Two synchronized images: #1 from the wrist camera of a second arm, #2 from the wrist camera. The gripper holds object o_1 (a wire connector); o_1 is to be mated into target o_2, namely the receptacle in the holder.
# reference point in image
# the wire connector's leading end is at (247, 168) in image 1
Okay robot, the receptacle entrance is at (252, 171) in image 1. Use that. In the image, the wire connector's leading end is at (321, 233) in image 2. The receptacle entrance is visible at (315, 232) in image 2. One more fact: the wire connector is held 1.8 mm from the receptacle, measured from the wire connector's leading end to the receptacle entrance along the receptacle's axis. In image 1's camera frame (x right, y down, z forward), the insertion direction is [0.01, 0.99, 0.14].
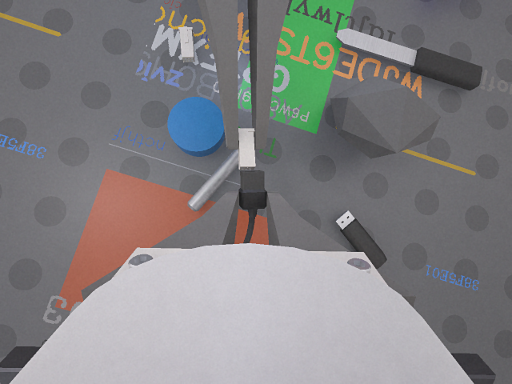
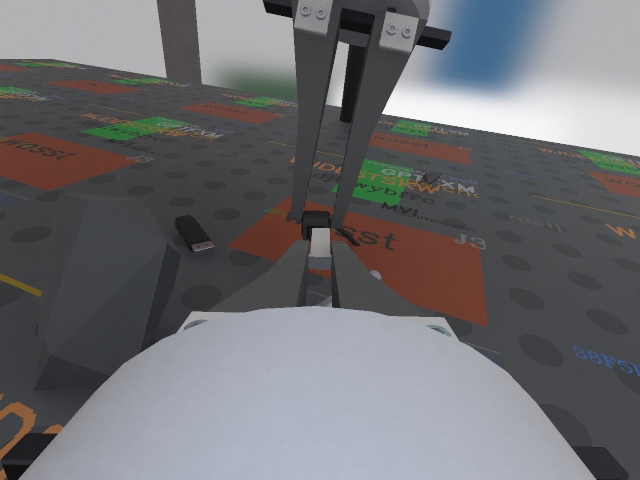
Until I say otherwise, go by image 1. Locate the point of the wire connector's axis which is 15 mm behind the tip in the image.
(245, 146)

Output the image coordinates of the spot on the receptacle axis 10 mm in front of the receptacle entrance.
(251, 155)

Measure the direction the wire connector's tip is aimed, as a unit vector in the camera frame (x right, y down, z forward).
[0.06, 0.98, -0.17]

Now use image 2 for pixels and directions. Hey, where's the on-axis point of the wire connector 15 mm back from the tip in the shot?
(320, 249)

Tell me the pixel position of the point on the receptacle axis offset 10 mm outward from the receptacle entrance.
(315, 238)

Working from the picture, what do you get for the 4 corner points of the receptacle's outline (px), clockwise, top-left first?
(306, 225), (324, 226), (324, 239), (306, 239)

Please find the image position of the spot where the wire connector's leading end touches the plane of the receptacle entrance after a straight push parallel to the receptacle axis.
(321, 232)

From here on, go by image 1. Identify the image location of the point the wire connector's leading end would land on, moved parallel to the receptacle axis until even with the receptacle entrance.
(247, 171)

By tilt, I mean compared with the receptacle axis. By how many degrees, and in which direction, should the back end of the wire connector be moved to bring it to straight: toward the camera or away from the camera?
18°, toward the camera

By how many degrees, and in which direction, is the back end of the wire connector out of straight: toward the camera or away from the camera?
18°, away from the camera

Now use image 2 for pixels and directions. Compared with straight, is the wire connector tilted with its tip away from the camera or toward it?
It's tilted with its tip toward the camera.

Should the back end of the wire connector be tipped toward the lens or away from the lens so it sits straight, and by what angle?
Toward the lens, 18°
